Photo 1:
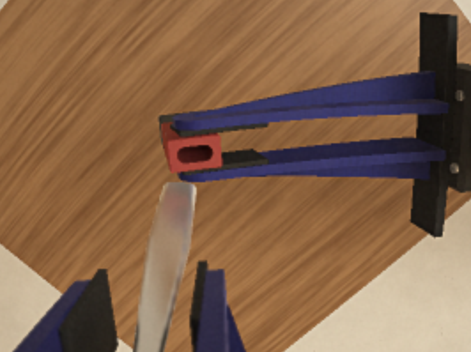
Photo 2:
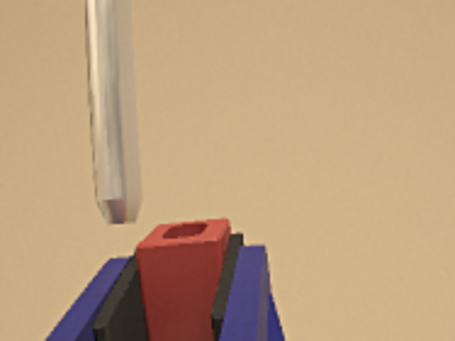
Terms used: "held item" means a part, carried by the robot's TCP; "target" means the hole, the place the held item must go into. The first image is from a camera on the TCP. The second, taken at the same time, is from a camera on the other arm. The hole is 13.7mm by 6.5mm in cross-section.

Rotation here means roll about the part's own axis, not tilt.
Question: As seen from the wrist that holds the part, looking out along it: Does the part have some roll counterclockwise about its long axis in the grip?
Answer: No
